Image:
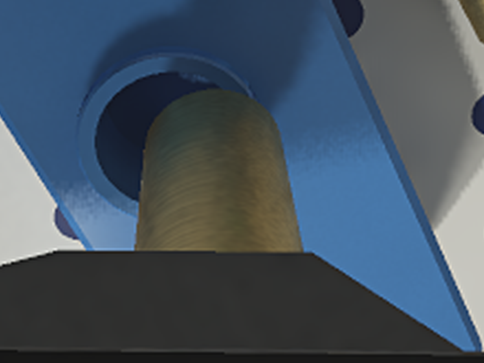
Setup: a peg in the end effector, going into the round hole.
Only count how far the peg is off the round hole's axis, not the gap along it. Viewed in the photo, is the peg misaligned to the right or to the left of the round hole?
Right
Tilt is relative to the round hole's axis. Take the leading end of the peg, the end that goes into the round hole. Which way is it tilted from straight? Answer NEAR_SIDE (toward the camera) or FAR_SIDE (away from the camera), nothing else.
NEAR_SIDE
